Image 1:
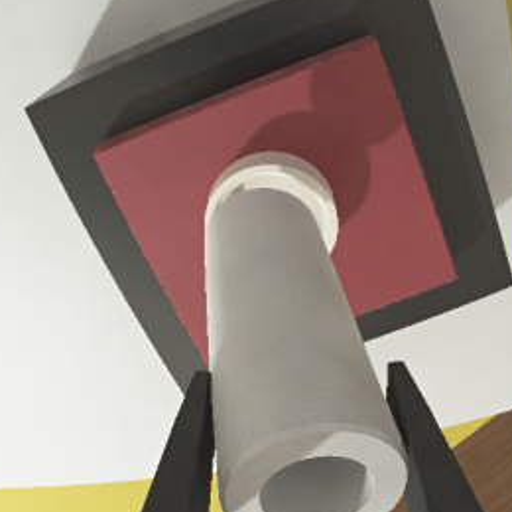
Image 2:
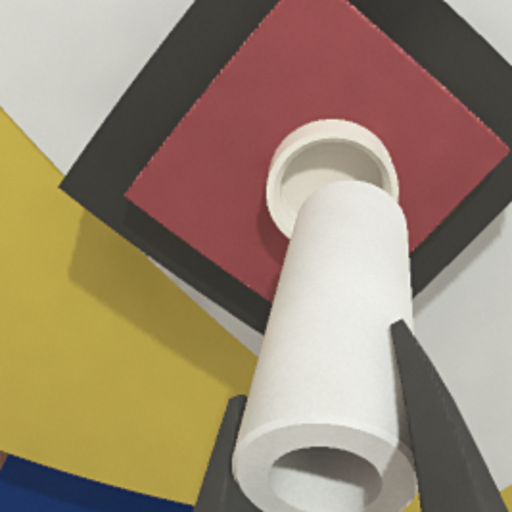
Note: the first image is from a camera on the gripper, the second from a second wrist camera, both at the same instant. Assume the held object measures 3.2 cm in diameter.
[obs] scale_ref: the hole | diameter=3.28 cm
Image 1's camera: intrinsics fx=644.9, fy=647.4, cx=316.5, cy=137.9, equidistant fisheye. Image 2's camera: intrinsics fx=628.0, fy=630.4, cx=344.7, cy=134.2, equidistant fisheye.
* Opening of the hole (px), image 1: (271, 227)
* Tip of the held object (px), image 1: (262, 240)
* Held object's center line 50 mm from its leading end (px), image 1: (285, 353)
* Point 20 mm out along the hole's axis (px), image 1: (270, 259)
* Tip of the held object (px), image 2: (350, 231)
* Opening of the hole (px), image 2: (332, 194)
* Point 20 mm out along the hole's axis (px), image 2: (335, 223)
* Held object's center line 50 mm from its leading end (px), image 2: (339, 342)
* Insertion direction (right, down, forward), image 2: [-0.06, -0.31, 0.95]
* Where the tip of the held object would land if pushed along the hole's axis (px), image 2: (346, 204)
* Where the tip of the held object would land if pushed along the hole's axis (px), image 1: (263, 212)
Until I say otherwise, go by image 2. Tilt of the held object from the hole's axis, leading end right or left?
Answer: Right
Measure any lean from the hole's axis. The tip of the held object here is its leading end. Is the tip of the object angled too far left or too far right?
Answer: Too far right
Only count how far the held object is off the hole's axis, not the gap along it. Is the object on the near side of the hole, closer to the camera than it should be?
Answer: No
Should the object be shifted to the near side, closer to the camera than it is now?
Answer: Yes
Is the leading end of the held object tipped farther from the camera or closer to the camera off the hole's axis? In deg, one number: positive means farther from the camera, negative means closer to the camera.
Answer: -1
